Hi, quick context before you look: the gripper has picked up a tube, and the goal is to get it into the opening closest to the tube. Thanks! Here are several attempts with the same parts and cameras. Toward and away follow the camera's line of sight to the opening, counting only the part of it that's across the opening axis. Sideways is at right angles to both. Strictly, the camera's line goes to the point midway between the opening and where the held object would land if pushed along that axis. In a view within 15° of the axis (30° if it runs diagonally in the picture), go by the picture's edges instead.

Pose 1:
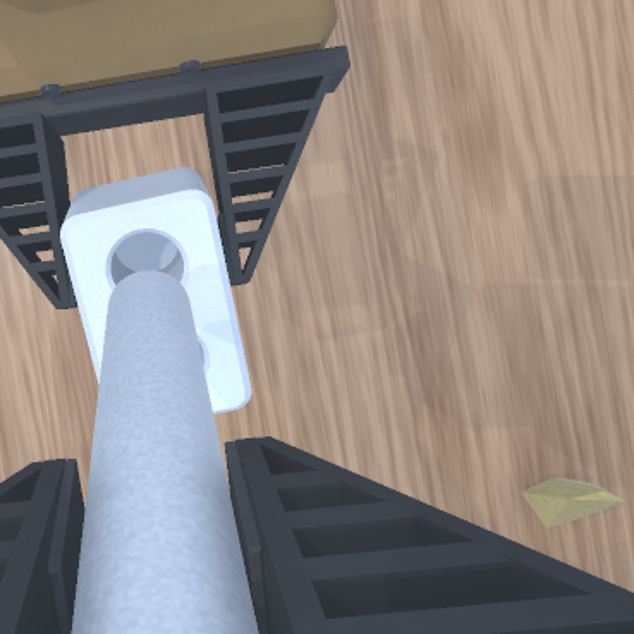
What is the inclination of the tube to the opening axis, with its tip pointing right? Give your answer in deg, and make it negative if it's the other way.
0

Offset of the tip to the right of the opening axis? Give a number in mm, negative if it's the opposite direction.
0.0

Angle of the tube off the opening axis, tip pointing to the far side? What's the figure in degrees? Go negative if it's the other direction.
0

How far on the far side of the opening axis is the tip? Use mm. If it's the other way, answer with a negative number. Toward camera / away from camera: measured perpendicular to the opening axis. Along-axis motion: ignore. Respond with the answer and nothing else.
0.0
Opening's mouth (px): (147, 269)

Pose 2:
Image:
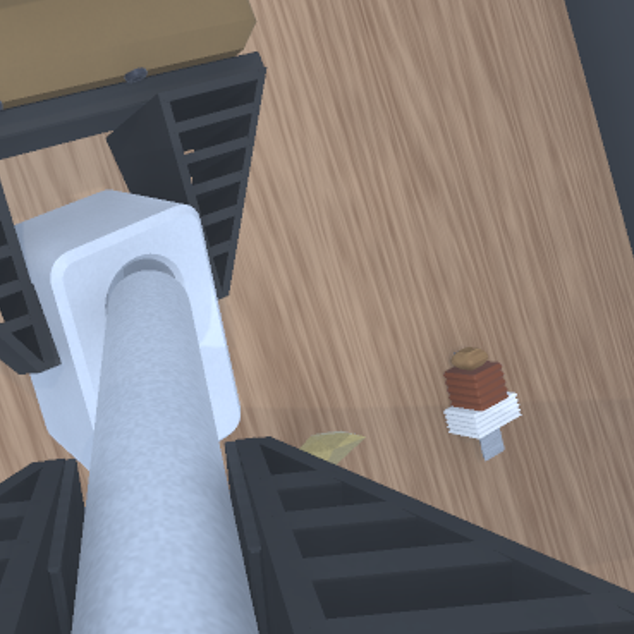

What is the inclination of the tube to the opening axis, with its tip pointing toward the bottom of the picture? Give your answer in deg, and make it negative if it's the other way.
-18

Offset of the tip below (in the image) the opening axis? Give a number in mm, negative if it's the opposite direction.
1.4

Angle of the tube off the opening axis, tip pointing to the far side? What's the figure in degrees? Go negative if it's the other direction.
27

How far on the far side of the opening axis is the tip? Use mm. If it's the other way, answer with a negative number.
-1.9
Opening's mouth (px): (146, 301)
